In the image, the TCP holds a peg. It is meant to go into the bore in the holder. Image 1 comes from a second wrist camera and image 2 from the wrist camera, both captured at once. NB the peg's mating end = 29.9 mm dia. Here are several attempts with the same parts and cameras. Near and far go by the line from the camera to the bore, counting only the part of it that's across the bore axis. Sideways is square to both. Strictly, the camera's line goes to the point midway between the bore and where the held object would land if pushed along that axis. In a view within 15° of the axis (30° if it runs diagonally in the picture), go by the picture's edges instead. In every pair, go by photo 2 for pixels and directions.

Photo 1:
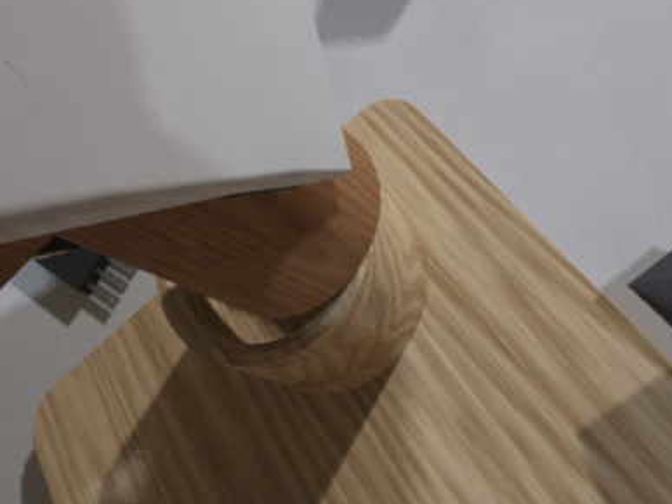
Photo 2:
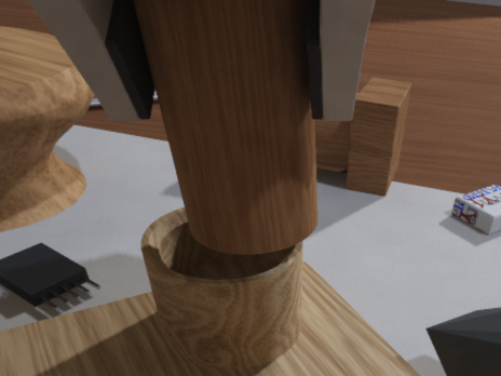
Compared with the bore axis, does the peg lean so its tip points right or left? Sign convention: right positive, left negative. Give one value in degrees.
4
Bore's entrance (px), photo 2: [224, 238]
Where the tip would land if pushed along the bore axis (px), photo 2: [255, 238]
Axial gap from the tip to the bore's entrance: 5 mm

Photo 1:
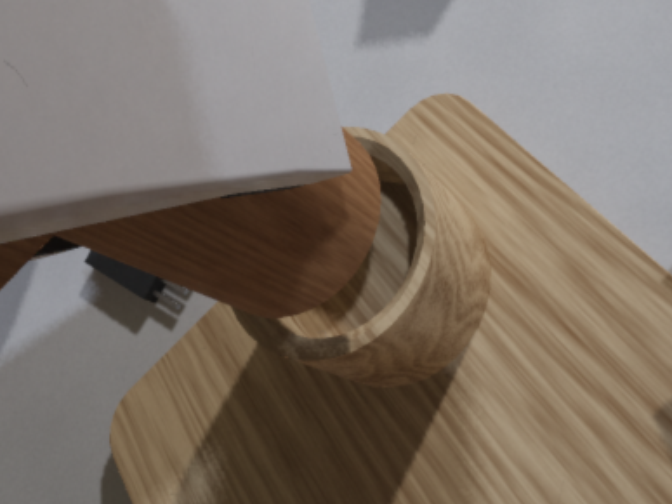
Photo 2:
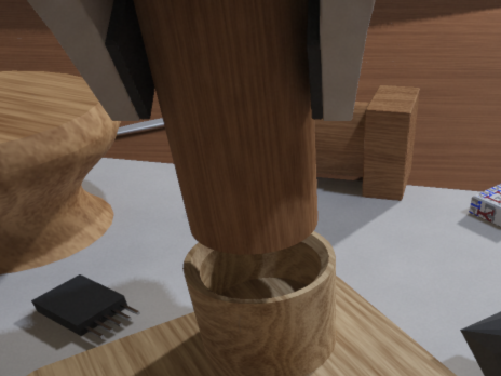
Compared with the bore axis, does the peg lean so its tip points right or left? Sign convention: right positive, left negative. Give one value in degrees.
0
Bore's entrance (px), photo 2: [260, 258]
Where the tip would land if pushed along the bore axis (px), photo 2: [259, 258]
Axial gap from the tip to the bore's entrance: 10 mm

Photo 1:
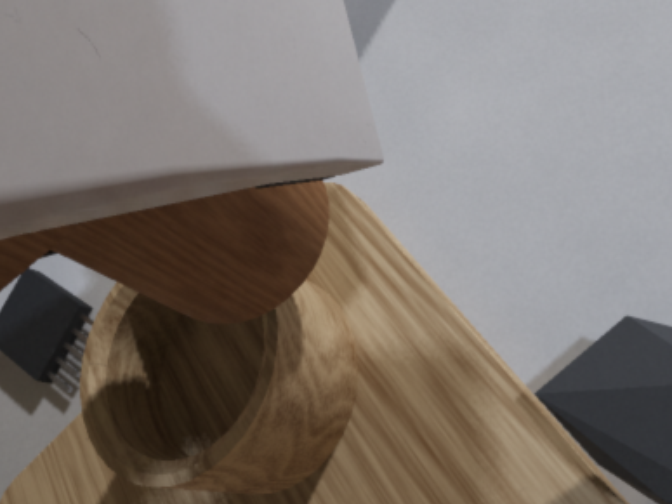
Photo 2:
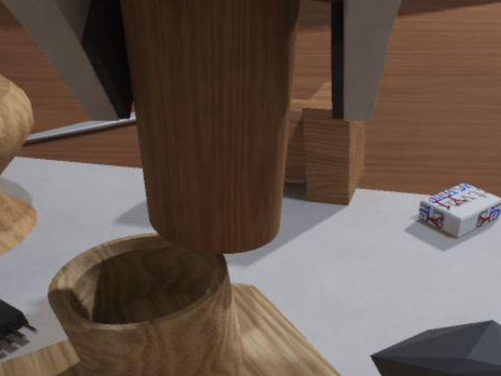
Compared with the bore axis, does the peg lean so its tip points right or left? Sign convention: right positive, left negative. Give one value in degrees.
-9
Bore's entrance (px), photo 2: [140, 275]
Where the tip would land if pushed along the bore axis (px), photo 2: [220, 239]
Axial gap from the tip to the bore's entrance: 5 mm

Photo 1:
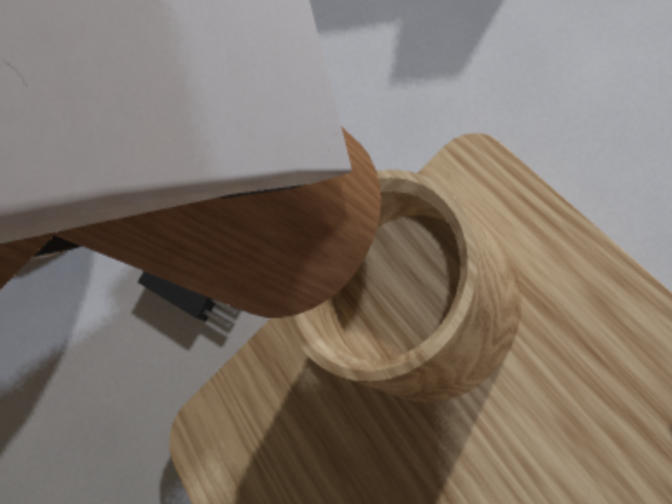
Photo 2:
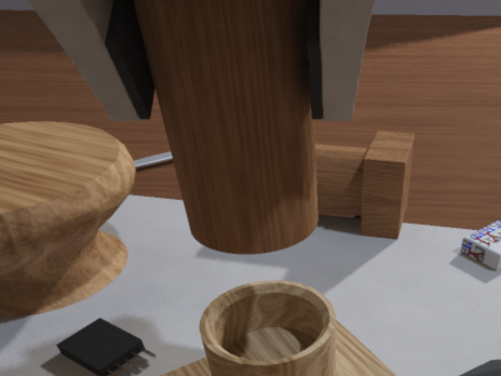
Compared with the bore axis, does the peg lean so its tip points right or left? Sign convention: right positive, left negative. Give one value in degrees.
0
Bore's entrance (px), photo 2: [268, 318]
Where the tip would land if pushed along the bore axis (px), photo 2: [268, 318]
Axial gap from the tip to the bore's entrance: 29 mm

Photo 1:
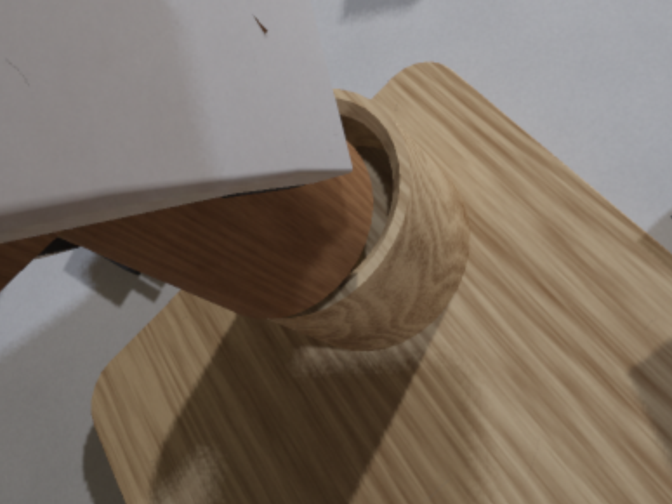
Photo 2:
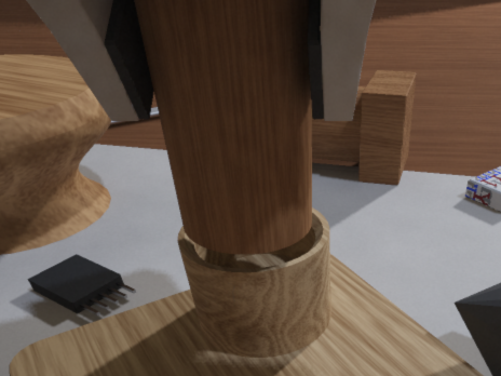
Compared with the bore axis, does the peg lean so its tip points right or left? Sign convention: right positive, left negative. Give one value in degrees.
-2
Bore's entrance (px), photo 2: [254, 230]
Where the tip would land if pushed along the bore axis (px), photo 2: [251, 241]
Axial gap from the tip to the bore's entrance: 5 mm
